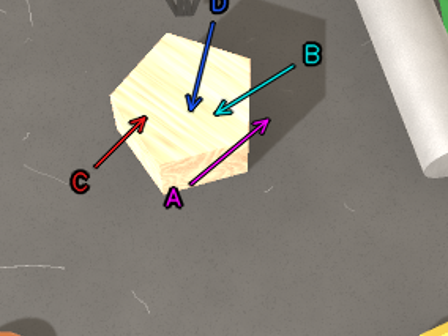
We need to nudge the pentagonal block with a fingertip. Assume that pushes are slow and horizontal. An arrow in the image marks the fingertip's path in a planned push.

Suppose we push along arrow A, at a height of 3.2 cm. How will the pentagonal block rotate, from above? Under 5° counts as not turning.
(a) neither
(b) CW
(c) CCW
c
